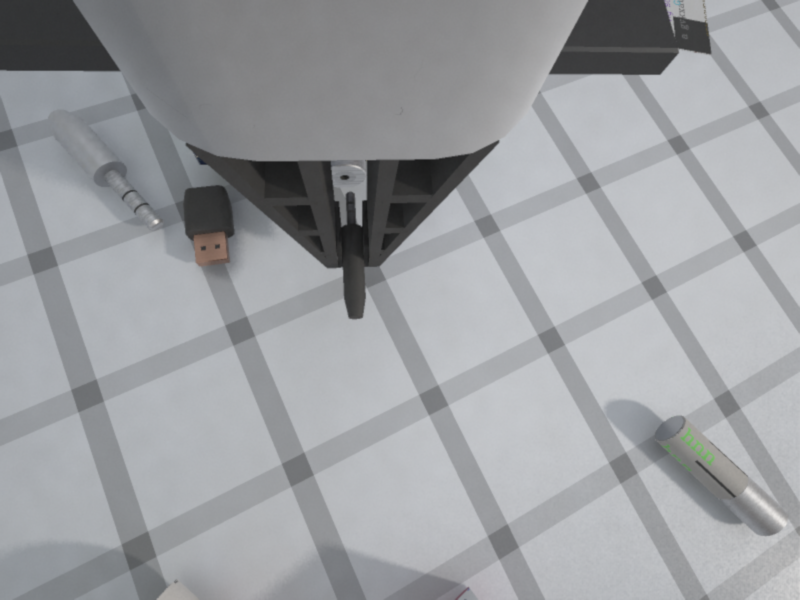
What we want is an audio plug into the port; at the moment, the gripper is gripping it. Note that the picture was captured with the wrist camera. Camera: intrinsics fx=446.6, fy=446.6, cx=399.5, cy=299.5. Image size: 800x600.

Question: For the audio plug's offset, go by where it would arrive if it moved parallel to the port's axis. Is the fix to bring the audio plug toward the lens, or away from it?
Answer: Away from the lens, 2.1 mm.

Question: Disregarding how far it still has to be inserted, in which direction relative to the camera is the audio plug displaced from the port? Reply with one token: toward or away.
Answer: toward

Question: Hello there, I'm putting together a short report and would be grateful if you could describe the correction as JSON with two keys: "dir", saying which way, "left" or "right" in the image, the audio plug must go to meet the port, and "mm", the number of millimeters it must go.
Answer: {"dir": "left", "mm": 1.5}

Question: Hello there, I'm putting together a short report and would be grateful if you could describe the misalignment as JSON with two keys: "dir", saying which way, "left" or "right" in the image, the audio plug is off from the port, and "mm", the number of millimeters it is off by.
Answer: {"dir": "right", "mm": 1.5}

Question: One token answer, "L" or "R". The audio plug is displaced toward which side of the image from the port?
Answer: R

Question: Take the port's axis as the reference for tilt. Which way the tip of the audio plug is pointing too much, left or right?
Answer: It points too much to the right.

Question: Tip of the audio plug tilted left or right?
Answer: Right

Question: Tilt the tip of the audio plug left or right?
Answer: Left
